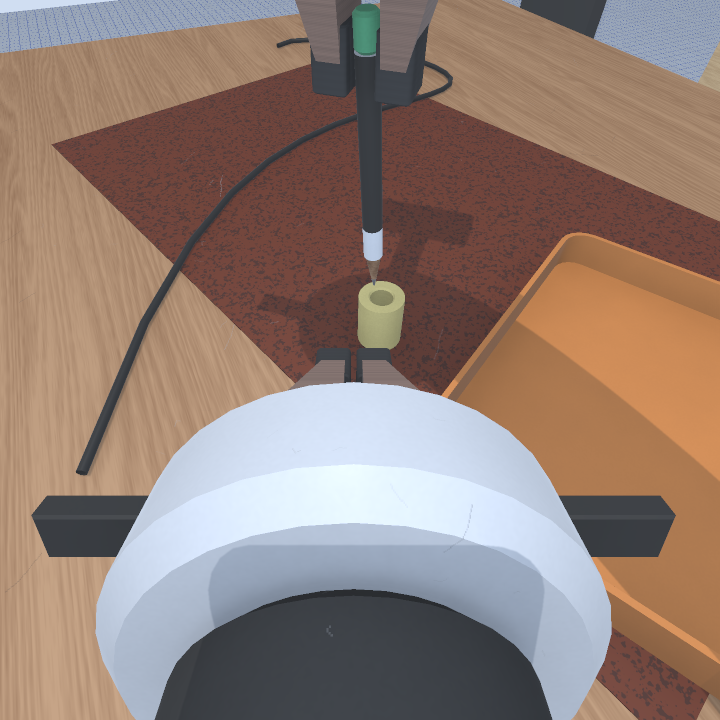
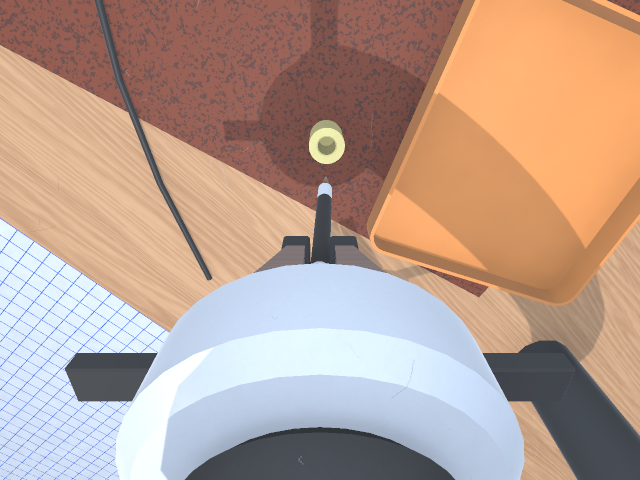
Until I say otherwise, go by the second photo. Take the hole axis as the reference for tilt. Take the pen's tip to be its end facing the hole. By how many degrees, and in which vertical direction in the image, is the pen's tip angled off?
5° up
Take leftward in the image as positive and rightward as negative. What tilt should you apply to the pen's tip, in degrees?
2°
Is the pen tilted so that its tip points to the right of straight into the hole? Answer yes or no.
yes
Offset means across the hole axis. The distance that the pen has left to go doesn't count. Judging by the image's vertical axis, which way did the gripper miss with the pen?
Down
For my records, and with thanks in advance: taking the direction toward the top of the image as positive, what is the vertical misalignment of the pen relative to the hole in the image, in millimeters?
-13.1 mm
